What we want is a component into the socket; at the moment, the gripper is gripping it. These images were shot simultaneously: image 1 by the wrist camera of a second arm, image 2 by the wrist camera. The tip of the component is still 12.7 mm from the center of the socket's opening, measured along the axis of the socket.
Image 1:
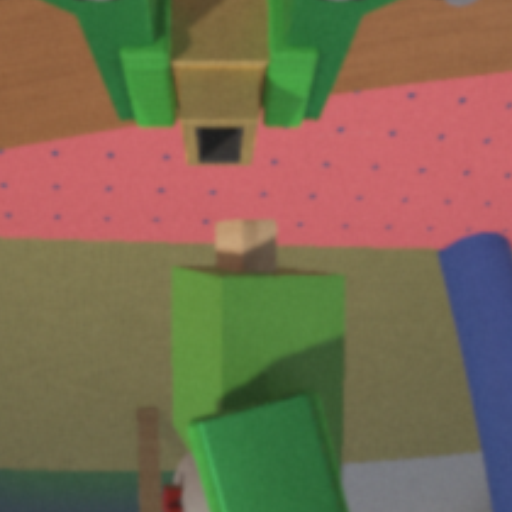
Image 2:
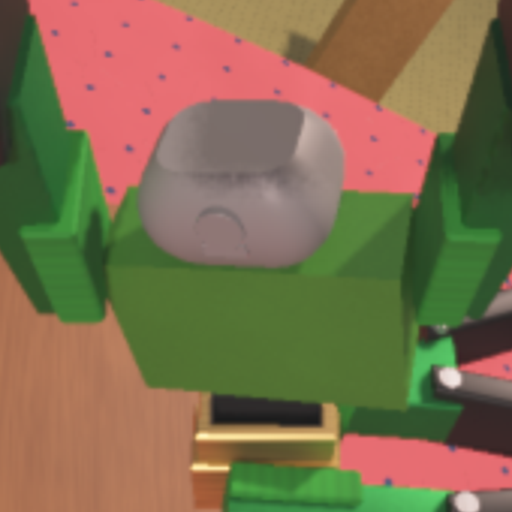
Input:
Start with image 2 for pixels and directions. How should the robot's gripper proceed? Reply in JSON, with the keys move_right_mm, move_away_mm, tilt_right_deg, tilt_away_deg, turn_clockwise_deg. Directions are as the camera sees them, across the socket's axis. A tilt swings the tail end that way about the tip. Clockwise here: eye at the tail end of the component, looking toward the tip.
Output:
{"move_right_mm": -3.7, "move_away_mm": 3.5, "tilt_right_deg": 9, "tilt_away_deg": 1, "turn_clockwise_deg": -12}

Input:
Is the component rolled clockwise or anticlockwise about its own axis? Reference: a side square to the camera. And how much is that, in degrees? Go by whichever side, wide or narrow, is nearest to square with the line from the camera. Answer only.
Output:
22 degrees clockwise

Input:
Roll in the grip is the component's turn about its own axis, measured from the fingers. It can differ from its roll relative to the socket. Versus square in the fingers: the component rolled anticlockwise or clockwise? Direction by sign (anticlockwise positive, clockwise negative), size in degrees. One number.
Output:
-12
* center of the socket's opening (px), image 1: (219, 146)
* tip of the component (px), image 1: (243, 220)
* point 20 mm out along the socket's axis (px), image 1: (219, 272)
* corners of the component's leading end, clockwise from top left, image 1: (216, 222), (242, 219), (274, 219), (244, 222)
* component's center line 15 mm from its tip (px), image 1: (244, 320)
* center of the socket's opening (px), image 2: (266, 409)
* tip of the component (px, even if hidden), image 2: (288, 384)
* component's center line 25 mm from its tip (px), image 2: (265, 282)
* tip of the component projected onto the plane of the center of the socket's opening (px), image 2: (286, 427)
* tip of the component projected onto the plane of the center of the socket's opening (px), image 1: (243, 139)
